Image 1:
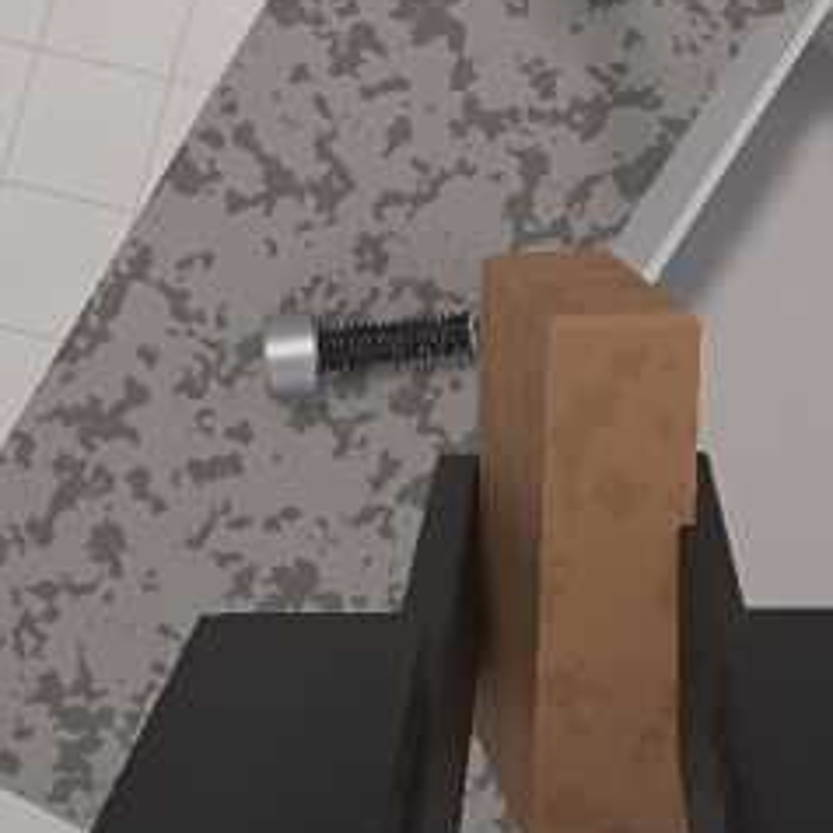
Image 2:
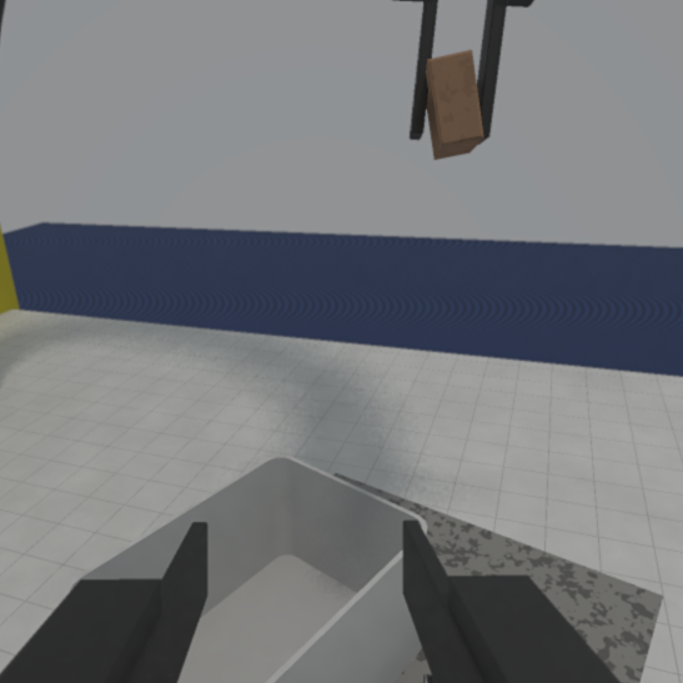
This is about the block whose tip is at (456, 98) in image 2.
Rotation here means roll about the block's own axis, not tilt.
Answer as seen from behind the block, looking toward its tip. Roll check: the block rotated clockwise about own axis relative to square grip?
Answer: Yes
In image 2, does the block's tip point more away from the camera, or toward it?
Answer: Toward
